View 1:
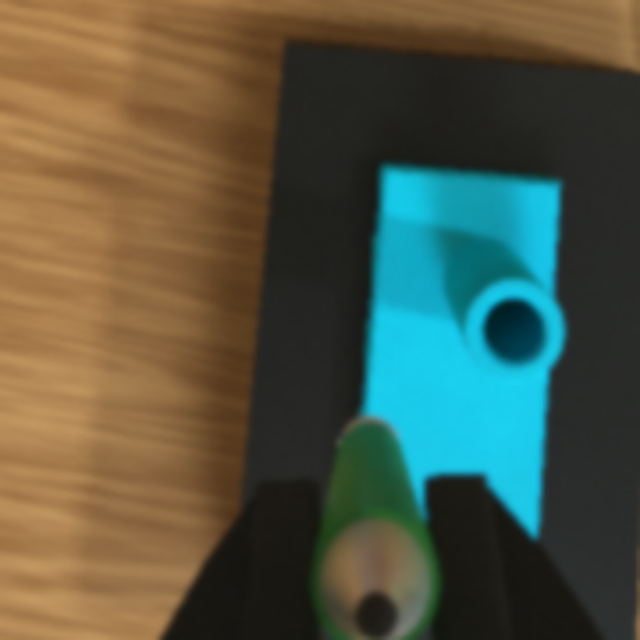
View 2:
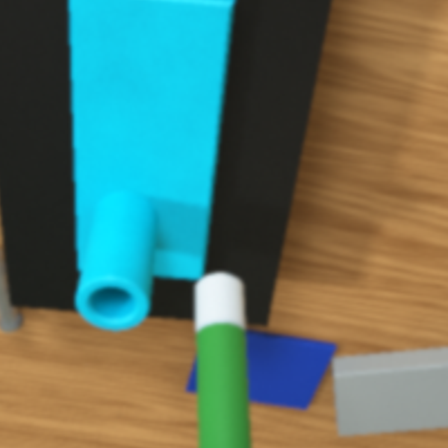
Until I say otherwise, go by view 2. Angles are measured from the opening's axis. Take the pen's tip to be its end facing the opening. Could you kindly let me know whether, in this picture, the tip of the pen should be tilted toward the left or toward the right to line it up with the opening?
The tip should be tilted toward the right.

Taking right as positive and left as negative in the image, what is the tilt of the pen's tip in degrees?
-4°

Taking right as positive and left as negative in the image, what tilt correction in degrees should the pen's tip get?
4°

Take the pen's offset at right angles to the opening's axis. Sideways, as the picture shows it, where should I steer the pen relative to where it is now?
Further left

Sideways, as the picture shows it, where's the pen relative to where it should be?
Too far right

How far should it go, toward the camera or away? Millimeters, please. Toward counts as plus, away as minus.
-19.0 mm

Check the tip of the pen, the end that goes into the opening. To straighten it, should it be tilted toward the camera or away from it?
Away from it

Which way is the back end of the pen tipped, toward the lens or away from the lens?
Away from the lens
